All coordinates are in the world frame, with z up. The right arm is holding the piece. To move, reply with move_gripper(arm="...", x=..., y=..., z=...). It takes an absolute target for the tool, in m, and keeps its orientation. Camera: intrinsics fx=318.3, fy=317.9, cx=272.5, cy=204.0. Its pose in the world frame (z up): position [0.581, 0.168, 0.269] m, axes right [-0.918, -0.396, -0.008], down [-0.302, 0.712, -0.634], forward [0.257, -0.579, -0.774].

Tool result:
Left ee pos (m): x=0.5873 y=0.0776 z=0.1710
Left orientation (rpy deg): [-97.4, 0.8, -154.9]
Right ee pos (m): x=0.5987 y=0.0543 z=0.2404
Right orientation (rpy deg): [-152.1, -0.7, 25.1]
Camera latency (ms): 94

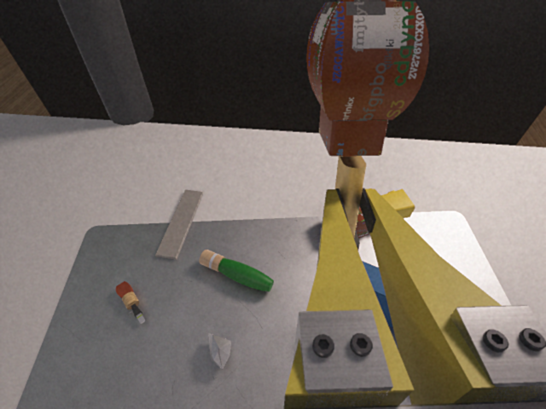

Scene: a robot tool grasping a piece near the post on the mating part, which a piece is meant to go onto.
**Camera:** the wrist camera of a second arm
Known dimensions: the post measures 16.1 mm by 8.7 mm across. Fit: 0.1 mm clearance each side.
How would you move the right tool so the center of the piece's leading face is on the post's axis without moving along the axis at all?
move_gripper(arm="right", x=0.5961, y=0.0547, z=0.2409)
